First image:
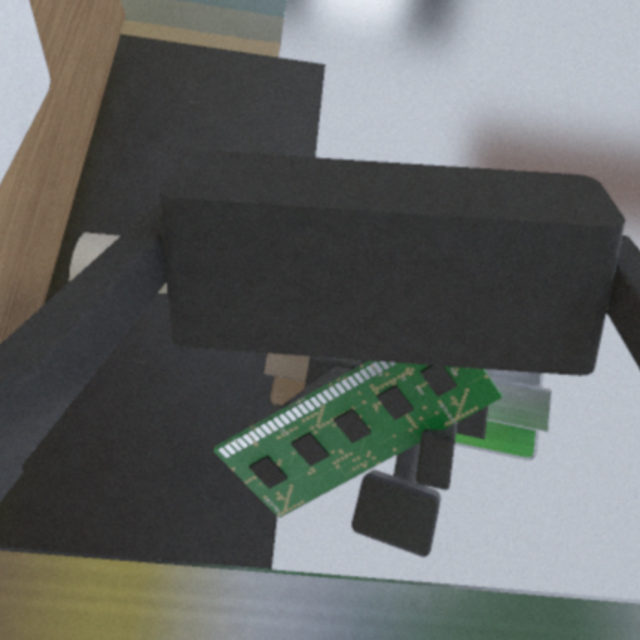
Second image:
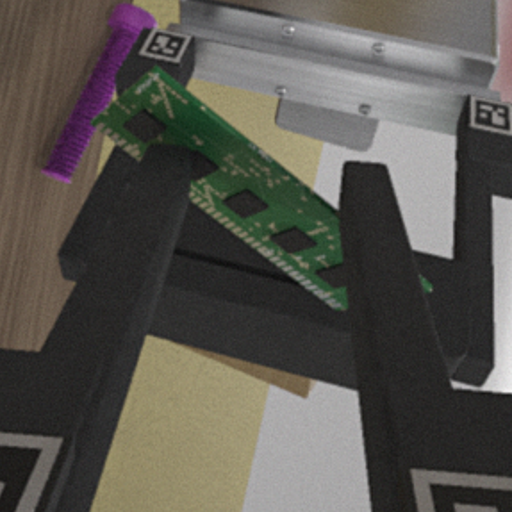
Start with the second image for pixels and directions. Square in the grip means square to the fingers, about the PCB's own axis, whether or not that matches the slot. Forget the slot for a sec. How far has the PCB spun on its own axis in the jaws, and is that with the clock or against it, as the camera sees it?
21 degrees with the clock
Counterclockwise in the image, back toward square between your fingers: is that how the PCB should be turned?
Yes
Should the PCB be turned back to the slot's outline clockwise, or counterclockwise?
counterclockwise
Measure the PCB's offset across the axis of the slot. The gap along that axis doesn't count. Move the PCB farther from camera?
No
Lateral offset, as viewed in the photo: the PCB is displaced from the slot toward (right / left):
Left
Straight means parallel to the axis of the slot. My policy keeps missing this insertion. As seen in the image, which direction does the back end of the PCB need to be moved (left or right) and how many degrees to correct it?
Left, 30 degrees
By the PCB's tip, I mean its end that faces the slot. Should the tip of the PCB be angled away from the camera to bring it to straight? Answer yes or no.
no
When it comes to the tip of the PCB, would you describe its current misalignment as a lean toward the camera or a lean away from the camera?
Away
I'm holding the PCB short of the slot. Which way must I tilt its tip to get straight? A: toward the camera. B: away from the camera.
A
